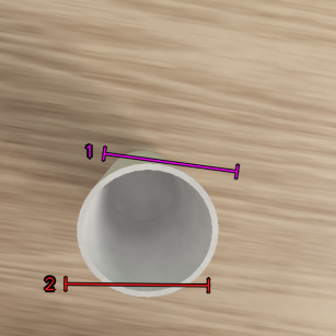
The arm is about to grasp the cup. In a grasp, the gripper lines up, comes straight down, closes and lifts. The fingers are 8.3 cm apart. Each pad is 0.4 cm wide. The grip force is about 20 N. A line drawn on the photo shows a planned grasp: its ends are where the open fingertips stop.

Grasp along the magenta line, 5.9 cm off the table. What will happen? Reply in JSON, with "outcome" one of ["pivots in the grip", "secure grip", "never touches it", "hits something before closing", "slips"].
{"outcome": "slips"}
